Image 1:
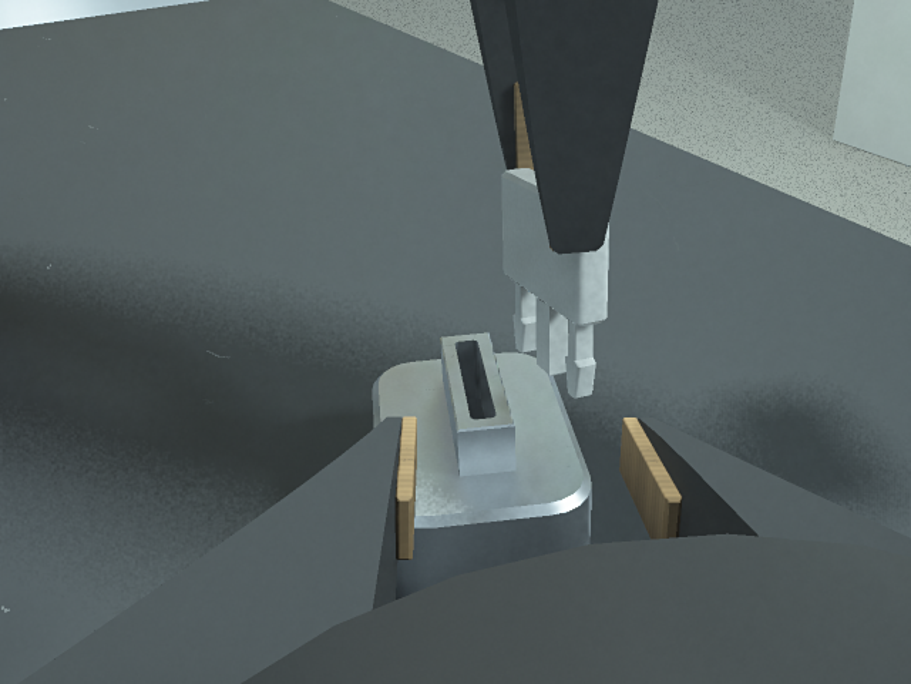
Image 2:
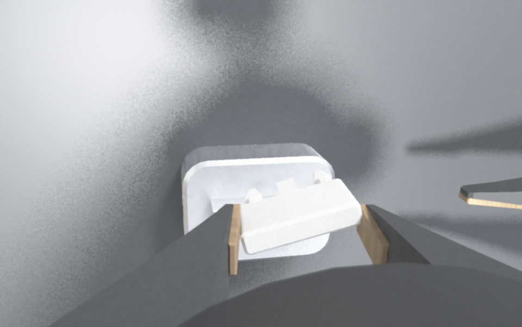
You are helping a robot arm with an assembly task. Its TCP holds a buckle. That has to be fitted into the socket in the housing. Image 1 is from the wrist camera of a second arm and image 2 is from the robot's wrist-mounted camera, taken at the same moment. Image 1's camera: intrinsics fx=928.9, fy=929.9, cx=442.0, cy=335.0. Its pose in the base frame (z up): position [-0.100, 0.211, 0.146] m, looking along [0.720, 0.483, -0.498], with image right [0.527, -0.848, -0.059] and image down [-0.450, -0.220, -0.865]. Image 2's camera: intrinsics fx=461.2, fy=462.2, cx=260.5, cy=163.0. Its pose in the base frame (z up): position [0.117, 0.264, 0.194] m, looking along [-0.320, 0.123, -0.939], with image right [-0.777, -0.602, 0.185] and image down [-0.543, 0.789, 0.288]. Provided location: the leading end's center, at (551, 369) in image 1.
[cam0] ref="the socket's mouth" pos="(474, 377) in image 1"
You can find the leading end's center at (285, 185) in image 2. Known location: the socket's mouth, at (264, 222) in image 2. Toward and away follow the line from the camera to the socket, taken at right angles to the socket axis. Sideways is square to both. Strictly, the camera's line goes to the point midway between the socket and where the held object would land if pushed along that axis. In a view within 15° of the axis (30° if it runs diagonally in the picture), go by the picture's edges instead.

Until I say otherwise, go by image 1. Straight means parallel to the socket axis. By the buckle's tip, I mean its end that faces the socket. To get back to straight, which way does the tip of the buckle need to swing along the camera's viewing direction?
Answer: Away from the camera
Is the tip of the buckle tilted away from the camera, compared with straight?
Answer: No
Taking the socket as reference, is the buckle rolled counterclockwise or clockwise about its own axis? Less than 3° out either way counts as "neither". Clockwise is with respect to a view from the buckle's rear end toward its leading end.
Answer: Counterclockwise
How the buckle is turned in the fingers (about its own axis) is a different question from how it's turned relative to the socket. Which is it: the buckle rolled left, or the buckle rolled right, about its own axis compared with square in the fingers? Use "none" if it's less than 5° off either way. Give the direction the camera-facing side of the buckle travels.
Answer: Right
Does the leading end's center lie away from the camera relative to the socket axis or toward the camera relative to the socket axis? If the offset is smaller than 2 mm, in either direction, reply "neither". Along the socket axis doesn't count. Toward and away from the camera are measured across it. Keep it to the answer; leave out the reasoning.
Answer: Toward
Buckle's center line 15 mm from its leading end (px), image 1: (551, 304)
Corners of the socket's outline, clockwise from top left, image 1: (454, 341), (477, 339), (497, 417), (470, 420)
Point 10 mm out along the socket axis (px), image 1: (472, 338)
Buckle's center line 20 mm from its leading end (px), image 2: (293, 204)
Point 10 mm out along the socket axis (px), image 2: (269, 233)
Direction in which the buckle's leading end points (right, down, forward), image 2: [-0.07, -0.27, 0.96]
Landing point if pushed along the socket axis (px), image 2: (282, 181)
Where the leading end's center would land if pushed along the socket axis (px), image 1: (551, 386)
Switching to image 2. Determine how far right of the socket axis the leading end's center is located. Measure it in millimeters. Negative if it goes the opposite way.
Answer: +14
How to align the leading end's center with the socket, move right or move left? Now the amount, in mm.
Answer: 14 mm left
